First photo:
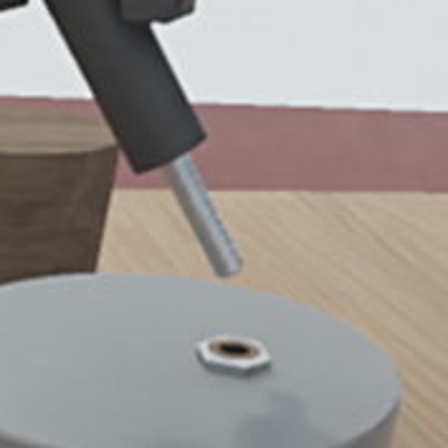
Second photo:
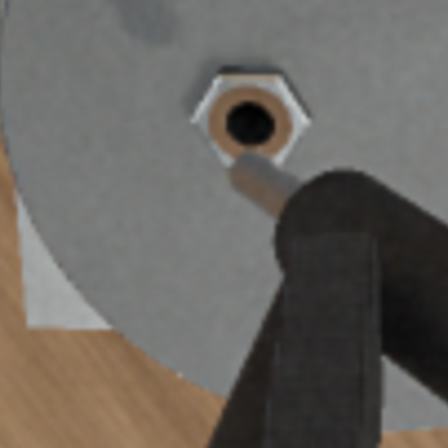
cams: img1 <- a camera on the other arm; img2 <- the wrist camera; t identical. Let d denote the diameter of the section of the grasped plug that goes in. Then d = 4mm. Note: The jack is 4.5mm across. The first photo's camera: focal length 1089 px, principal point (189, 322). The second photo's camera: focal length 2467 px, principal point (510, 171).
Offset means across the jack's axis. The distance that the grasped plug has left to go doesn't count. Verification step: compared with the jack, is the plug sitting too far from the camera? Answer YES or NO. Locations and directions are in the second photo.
NO
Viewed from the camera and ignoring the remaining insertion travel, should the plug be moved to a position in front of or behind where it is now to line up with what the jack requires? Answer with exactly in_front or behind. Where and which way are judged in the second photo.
behind
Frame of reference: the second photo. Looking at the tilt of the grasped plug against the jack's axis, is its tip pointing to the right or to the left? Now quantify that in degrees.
left, 27°
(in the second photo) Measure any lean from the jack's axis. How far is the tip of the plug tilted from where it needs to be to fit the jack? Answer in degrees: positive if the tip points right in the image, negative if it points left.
-27°
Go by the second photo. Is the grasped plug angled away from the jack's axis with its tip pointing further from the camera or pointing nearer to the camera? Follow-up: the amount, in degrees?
further, 18°
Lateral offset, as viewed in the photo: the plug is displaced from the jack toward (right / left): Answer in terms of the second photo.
Right
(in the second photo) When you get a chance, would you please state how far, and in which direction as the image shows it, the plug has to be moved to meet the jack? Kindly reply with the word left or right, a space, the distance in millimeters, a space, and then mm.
left 1.1 mm
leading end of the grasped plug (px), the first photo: (231, 273)
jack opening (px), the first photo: (234, 349)
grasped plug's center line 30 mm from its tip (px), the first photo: (126, 70)
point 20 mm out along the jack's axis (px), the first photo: (249, 209)
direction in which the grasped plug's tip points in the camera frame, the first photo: [0.45, 0.84, 0.30]
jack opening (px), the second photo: (250, 124)
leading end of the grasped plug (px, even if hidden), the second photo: (247, 171)
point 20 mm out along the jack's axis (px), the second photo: (215, 223)
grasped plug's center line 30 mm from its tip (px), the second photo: (403, 280)
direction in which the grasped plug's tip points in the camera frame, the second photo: [-0.48, -0.28, 0.83]
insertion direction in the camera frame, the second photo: [0.05, -0.43, 0.90]
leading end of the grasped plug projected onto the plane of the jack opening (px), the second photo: (265, 118)
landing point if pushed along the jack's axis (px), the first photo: (223, 349)
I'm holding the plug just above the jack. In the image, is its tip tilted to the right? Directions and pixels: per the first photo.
Yes
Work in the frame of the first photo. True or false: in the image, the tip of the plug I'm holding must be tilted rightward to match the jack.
False
